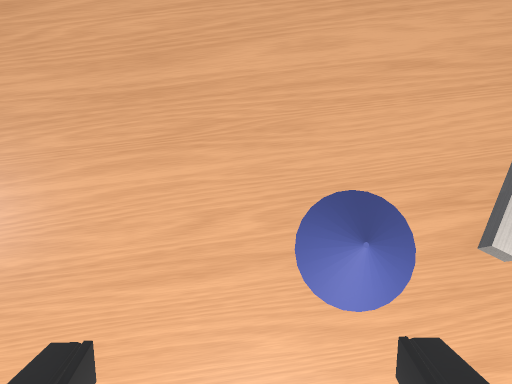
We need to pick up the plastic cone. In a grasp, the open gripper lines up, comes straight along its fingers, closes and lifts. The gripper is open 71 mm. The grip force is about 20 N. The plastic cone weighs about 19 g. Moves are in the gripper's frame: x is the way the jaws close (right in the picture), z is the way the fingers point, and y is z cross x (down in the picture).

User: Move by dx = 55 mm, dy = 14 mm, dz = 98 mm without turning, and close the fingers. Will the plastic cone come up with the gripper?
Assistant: No

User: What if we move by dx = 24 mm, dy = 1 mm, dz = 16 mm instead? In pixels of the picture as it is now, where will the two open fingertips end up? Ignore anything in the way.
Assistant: (205, 327) and (466, 324)

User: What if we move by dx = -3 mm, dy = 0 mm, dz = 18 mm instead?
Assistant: (103, 322) and (363, 319)

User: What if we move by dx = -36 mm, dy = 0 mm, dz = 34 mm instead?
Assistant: (8, 298) and (243, 296)
